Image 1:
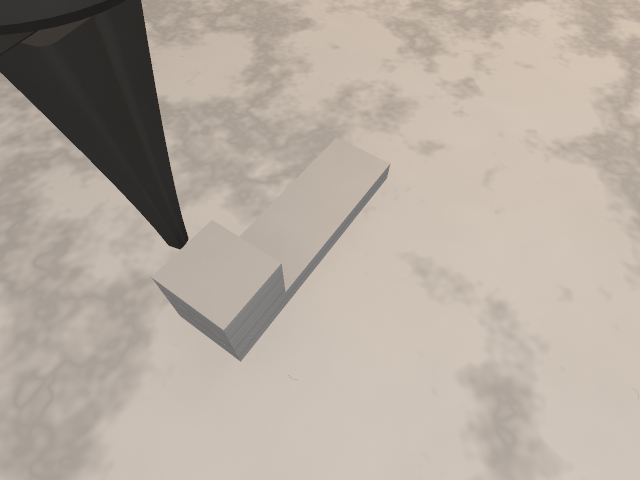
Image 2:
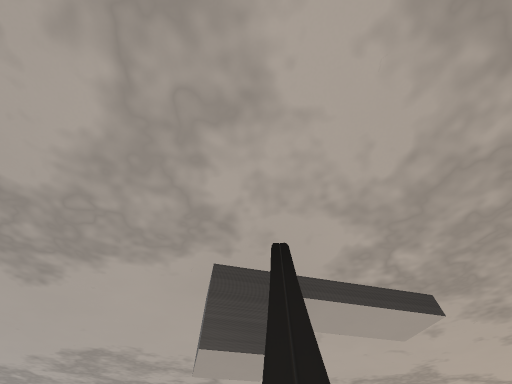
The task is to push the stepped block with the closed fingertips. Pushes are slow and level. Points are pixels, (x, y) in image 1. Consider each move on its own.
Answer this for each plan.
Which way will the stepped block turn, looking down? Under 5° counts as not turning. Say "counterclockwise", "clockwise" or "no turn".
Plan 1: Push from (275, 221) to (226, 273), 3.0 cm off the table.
no turn
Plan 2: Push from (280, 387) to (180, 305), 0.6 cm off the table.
clockwise
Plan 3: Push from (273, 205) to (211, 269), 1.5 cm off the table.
counterclockwise
